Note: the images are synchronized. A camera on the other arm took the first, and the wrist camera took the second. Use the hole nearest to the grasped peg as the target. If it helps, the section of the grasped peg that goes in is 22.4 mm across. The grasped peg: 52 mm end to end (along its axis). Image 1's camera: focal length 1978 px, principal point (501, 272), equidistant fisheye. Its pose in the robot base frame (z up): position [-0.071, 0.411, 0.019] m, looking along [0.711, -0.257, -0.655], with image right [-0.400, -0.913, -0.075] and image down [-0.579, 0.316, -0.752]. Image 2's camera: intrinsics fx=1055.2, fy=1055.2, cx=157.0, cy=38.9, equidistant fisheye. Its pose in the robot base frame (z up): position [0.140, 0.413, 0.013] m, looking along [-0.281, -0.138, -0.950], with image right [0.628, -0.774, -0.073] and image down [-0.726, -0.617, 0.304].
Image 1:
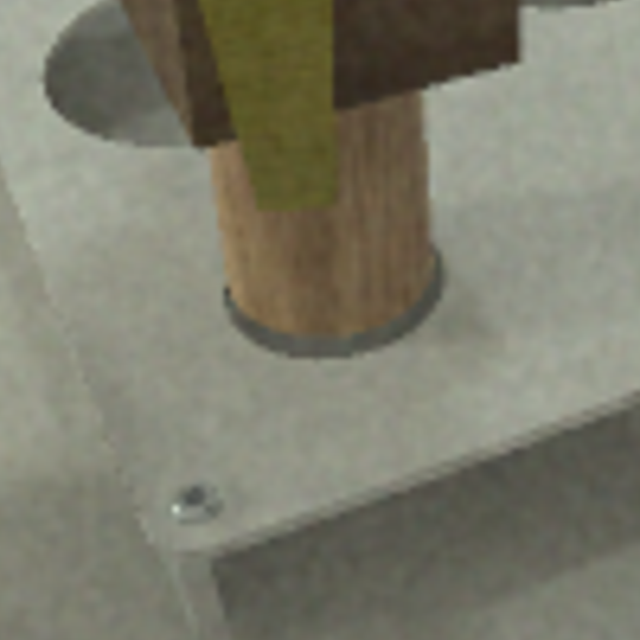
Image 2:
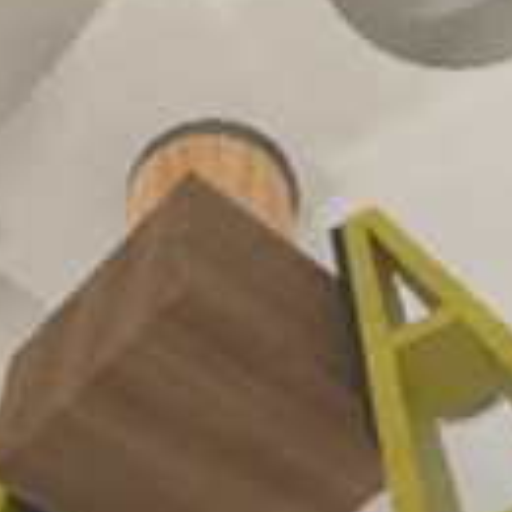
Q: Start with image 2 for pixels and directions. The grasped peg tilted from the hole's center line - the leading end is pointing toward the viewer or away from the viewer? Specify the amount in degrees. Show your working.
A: Leading end at (208, 207)
50 mm back along its center line: (208, 454)
If it were straight, that would be at (193, 436)
The difference has a component of 17.2 px away from the viewer
At about 7.71 px/mm, that's 17.2 / 7.71 = 2.2 mm
Its back end leans asin(2.2 / 50) = 3° that way, so its leading end points toward the viewer
Final answer: 3° toward
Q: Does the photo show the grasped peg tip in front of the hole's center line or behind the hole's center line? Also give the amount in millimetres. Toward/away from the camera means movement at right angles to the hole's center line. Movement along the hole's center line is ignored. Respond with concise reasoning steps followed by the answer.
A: Image 2: leading end at (208, 207), hole at (212, 198)
Image 1: leading end at (329, 266), hole at (334, 282)
Let g be the gap along the axis, d the offset away from image 2's camera, and s the offset to the right in image 2
s ≈ -0.5 mm
In image 2 it looks 1.3 mm out along the axis: 0.44 g + 0.9 d = 1.3
In image 1 it looks 1.7 mm out along the axis: 0.76 g - 0.41 d + 0.5 s = 1.7
Solving: g = 2.6 mm, d = 0.2 mm
Final answer: 0.2 mm behind
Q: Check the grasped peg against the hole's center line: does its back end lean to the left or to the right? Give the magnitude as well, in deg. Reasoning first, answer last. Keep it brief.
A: Leading end at (208, 207)
50 mm back along its center line: (208, 454)
If it were straight, that would be at (193, 436)
The difference has a component of 16.4 px to the right
At about 10.28 px/mm, that's 16.4 / 10.28 = 1.6 mm
Its back end leans asin(1.6 / 50) = 2° that way, so its leading end points to the left
Final answer: 2° right
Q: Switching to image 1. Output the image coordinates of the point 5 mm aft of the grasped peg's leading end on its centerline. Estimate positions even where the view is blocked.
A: (326, 231)
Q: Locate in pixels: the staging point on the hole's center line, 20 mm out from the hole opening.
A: (309, 135)
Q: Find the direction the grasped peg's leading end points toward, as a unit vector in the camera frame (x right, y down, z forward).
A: [0.02, 0.76, 0.65]
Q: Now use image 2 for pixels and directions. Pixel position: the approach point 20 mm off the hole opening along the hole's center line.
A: (208, 269)
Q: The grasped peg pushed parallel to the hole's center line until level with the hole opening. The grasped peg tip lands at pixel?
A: (209, 198)
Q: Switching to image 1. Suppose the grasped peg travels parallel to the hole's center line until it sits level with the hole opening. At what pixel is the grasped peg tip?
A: (333, 285)
